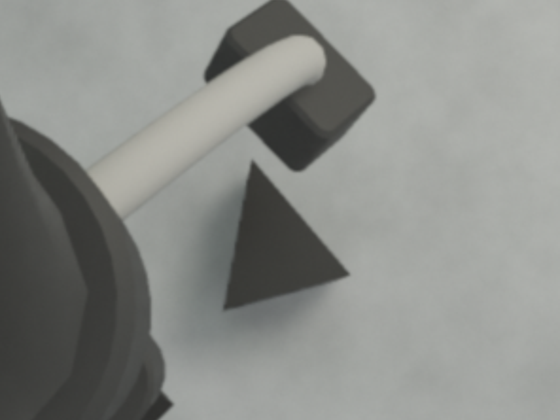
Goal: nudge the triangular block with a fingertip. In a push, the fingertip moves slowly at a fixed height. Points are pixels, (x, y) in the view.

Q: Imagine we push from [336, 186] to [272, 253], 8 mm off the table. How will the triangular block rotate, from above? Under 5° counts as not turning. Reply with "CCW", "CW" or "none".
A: none
